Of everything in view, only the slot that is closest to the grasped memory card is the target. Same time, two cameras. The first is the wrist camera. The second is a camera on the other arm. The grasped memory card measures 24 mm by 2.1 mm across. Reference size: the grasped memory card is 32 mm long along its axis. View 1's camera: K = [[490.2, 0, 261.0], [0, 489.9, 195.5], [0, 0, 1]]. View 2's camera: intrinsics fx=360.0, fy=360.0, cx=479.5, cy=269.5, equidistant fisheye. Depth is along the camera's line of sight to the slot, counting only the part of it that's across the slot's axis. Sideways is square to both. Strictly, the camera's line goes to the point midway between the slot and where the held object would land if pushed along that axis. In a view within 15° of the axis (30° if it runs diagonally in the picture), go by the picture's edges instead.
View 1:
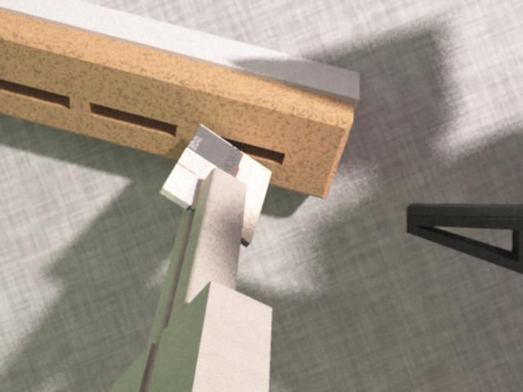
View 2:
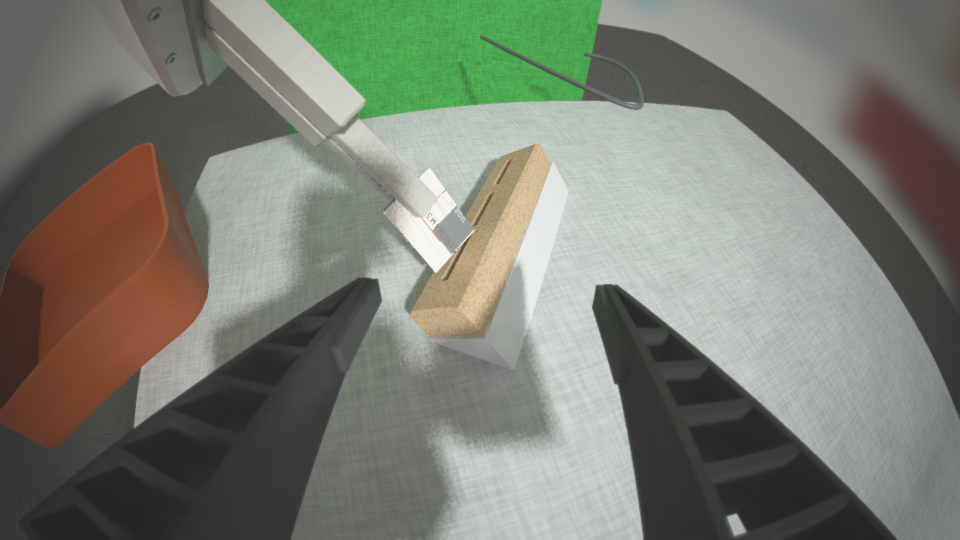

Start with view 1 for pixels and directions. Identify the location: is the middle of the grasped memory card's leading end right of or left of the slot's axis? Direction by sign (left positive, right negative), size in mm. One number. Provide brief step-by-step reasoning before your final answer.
Leading end at [234, 150], slot at [239, 148]
Gap along the axis ≈ 2.2 mm
Pushed straight in, it lands at [236, 146]
Its miss has a component of 3.2 px left
Scale that way ≈ 3.51 px/mm
Offset = 3.2 / 3.51 = 0.9 mm
Answer: 0.9

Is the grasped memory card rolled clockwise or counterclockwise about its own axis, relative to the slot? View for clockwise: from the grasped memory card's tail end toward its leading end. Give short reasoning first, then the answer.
Across its leading end, its midline runs from [199, 126] to [269, 174]
Matched to the slot, that would run from [193, 139] to [276, 161]
So it's rolled about 23° clockwise
Answer: Clockwise

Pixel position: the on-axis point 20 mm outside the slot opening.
[223, 186]

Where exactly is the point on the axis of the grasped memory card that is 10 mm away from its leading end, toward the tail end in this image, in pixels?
[227, 169]

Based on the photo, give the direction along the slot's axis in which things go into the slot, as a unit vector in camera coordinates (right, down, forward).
[0.16, -0.56, 0.81]

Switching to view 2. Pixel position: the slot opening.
[456, 256]

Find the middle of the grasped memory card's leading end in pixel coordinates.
[454, 251]

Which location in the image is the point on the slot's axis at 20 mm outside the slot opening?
[427, 219]

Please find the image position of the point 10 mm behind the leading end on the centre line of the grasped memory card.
[440, 232]

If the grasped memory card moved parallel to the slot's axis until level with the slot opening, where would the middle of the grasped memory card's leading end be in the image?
[457, 254]

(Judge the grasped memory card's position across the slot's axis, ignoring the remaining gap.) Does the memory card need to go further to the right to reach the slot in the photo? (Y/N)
N

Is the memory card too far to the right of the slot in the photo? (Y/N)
Y
